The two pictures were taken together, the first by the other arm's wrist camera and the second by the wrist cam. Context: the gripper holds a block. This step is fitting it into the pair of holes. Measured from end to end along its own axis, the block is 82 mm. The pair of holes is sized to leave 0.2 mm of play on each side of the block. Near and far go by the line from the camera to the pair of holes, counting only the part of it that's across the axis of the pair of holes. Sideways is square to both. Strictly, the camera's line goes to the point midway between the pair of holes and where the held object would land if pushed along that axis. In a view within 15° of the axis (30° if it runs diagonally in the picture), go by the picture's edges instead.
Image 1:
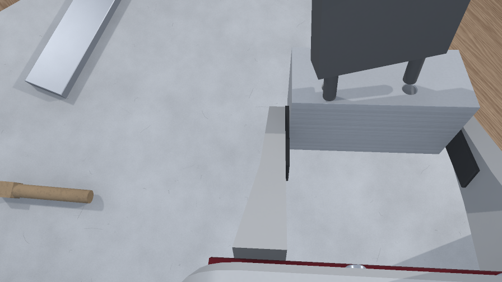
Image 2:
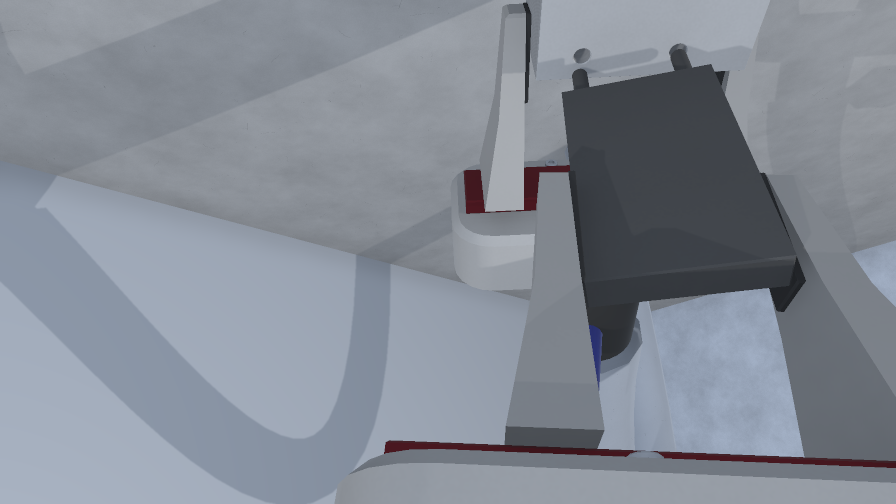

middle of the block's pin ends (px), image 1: (369, 89)
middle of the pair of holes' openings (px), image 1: (368, 87)
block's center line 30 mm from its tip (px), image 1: (387, 12)
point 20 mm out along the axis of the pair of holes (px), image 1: (386, 43)
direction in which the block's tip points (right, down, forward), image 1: [0.12, 0.56, 0.82]
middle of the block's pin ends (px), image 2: (627, 64)
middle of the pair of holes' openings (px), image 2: (629, 54)
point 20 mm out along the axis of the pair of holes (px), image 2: (646, 94)
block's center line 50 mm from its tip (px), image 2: (657, 177)
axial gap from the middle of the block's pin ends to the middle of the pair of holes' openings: 1.9 mm
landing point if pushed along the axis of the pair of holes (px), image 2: (626, 61)
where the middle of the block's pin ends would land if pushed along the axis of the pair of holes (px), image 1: (367, 92)
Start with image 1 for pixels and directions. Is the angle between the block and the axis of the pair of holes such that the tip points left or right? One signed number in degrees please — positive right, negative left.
6
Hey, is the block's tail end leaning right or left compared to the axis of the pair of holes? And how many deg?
left, 6°
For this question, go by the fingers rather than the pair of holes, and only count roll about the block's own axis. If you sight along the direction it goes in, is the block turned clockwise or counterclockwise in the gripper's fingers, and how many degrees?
Counterclockwise, 13 degrees
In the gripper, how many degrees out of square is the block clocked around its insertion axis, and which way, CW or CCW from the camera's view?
13° CCW
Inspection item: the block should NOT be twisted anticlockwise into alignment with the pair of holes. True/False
True
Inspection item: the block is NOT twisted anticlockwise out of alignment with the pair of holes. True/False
False
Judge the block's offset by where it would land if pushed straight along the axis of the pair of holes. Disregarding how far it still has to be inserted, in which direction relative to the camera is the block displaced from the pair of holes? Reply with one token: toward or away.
toward
